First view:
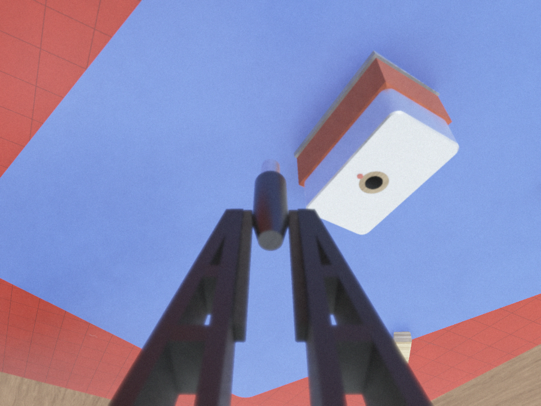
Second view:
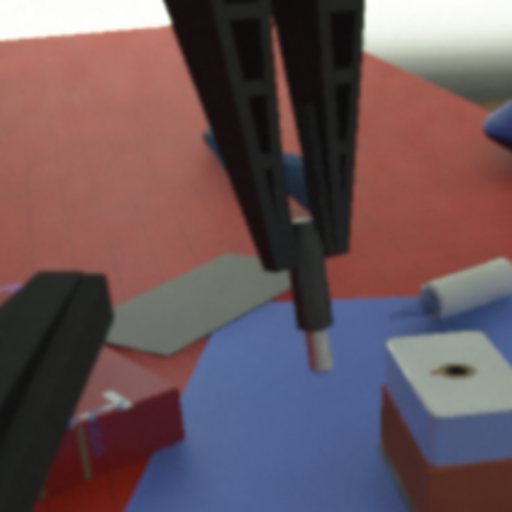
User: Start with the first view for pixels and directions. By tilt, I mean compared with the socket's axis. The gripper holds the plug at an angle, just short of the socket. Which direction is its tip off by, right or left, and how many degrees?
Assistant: Left, 2.3 degrees

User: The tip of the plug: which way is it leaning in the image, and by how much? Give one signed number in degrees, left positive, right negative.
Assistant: 2.3°

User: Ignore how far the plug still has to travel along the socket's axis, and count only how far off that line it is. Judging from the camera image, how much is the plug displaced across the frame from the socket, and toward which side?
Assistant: 30.6 mm toward the left

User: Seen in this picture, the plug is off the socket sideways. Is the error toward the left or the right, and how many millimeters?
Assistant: Toward the left, 30.6 mm

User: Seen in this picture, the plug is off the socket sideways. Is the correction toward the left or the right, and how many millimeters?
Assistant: Toward the right, 30.6 mm

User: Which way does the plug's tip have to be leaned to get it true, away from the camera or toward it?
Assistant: Toward

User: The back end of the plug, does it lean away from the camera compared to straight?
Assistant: No

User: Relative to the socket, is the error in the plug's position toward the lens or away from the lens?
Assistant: Toward the lens

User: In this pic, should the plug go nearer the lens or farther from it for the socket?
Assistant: Farther
